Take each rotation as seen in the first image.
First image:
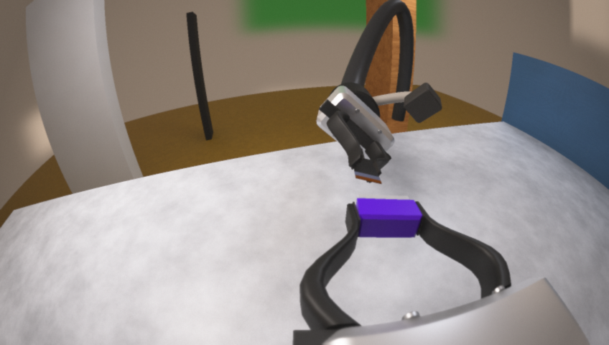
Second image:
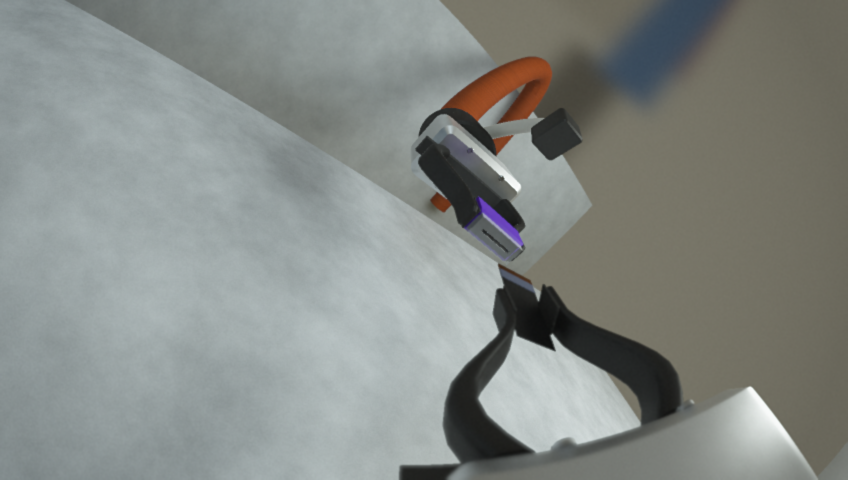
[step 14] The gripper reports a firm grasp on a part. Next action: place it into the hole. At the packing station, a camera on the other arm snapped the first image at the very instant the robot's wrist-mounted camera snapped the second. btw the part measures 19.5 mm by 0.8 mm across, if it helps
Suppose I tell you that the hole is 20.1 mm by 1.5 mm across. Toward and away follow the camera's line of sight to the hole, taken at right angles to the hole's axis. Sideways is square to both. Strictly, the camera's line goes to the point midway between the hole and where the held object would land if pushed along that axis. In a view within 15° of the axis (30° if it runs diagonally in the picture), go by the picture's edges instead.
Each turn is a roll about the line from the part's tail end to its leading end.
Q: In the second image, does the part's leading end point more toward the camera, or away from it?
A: away
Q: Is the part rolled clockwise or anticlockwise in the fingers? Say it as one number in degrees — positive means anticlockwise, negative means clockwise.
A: 28
